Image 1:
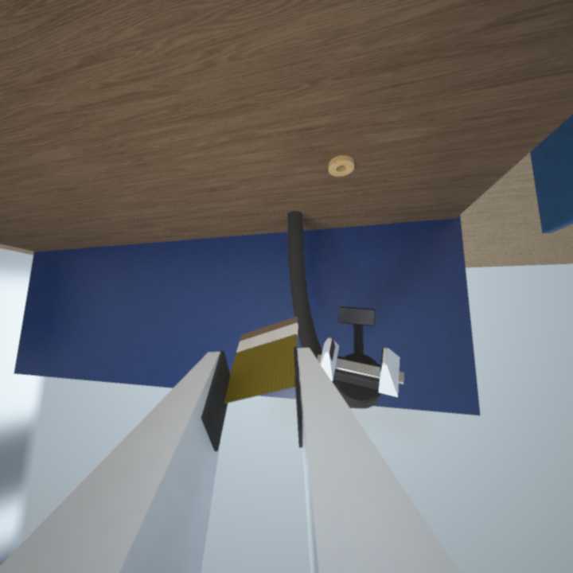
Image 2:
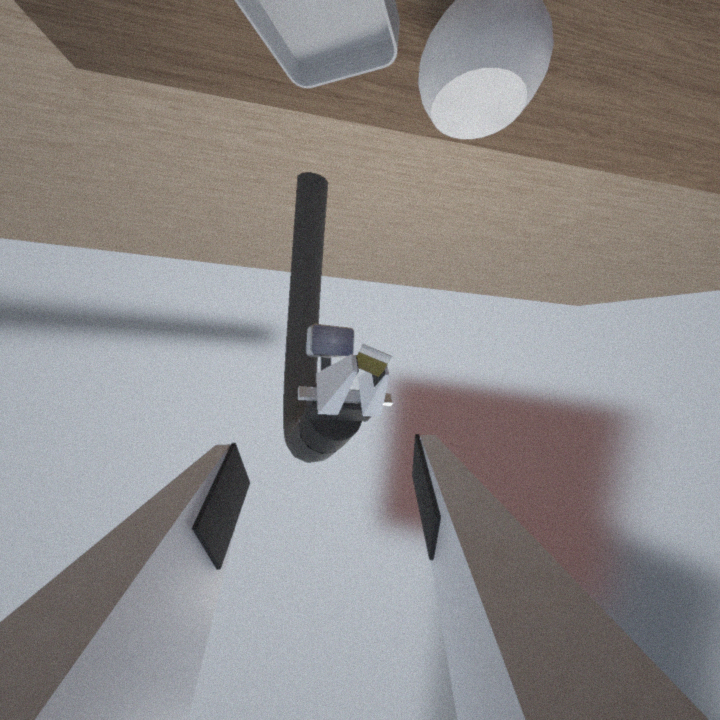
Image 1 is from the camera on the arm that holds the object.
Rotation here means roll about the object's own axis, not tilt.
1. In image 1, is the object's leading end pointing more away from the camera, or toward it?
Away
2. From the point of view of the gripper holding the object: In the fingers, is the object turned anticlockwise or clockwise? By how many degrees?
24° anticlockwise
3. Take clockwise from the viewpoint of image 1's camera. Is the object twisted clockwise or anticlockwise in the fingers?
Anticlockwise
